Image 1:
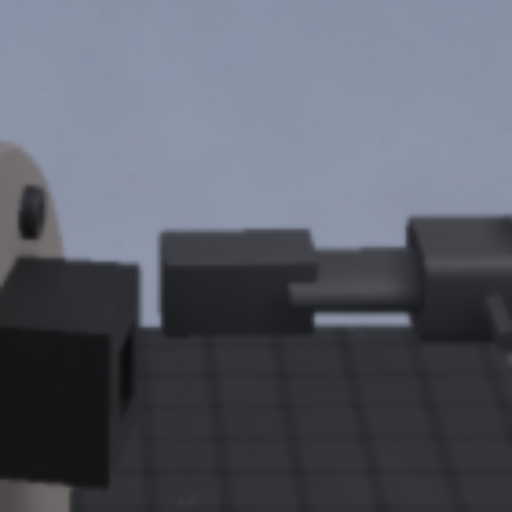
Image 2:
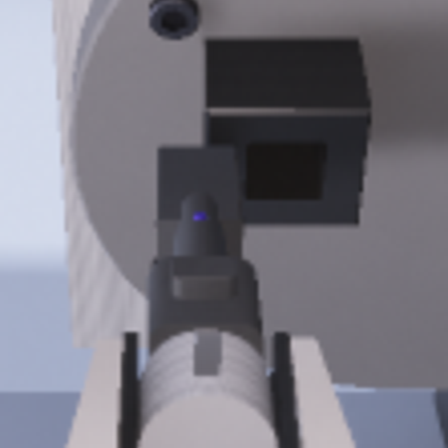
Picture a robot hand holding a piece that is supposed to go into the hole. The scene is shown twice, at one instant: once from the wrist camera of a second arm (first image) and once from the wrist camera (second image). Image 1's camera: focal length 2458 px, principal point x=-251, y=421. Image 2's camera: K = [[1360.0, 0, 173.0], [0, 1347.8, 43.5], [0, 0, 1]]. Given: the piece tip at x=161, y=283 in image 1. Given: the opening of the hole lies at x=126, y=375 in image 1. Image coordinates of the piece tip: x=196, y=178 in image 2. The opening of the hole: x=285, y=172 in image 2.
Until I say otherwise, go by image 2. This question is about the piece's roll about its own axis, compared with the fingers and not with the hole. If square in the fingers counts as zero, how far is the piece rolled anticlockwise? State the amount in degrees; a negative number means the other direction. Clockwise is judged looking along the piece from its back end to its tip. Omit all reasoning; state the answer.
0
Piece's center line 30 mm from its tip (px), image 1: x=432, y=279
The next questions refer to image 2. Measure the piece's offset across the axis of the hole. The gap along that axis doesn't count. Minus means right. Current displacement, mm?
10.8 mm
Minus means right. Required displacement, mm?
-10.8 mm
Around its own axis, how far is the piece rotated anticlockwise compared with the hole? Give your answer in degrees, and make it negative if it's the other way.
0
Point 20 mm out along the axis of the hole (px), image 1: x=302, y=390
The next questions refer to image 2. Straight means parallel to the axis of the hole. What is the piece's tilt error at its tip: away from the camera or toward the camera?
The tip is off by 13° away from the camera.
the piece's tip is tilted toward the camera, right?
no
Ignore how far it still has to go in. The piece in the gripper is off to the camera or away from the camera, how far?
To the camera, 3.0 mm.
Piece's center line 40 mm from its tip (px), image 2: x=205, y=393
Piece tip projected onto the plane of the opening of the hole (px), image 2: x=196, y=158
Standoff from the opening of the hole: 3.6 mm
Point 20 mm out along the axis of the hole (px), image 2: x=297, y=293
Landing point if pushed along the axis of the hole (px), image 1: x=129, y=281
